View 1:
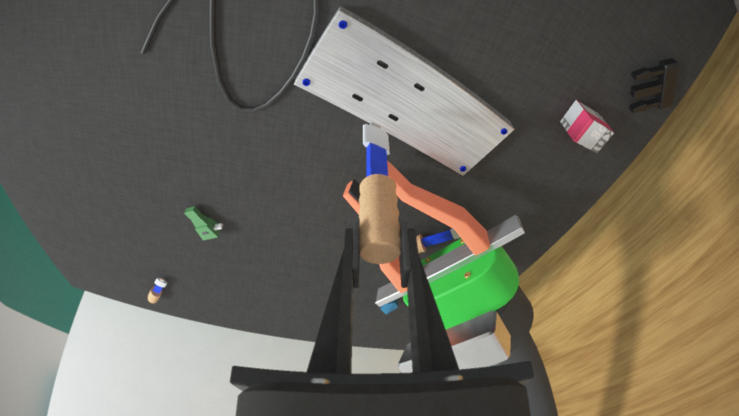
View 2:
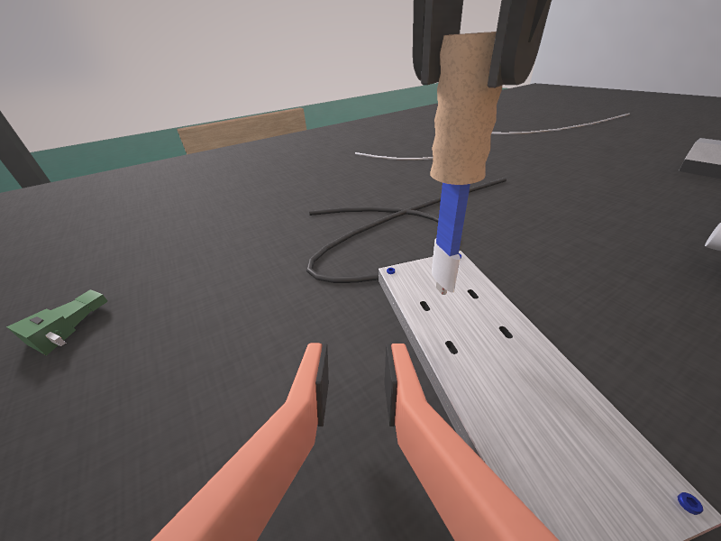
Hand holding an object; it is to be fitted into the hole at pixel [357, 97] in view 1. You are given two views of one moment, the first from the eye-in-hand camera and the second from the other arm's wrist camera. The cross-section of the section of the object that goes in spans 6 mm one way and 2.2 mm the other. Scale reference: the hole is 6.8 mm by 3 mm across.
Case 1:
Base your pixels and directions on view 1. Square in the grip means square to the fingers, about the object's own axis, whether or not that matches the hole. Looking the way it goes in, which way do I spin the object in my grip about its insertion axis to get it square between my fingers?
Counterclockwise
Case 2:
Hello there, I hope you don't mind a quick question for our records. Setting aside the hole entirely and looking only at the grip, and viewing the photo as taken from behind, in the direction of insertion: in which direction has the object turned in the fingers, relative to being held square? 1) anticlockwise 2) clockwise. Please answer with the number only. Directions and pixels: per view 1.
2
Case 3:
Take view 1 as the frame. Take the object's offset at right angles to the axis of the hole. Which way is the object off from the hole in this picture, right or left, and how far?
Right, 9.9 mm
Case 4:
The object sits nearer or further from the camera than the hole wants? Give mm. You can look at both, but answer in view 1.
Further, 6.2 mm.
